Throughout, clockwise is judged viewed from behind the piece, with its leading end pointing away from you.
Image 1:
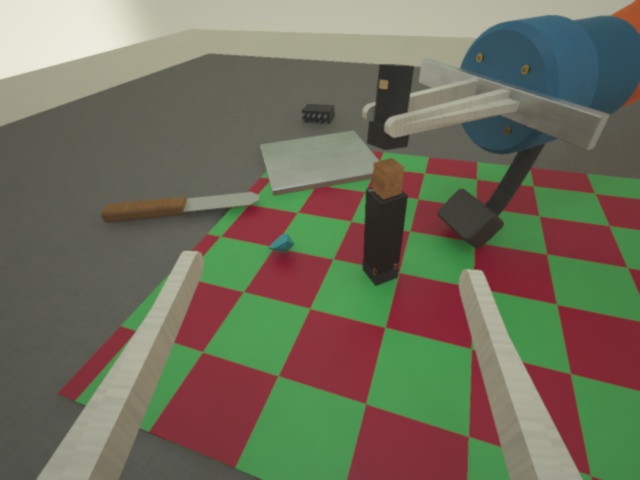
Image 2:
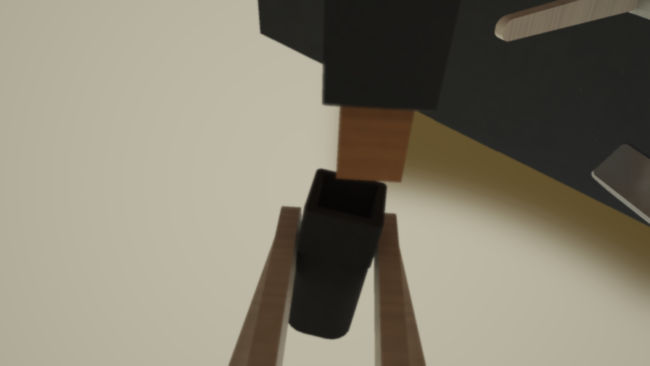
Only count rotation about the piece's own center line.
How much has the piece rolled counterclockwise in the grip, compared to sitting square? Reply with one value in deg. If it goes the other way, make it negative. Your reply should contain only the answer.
6
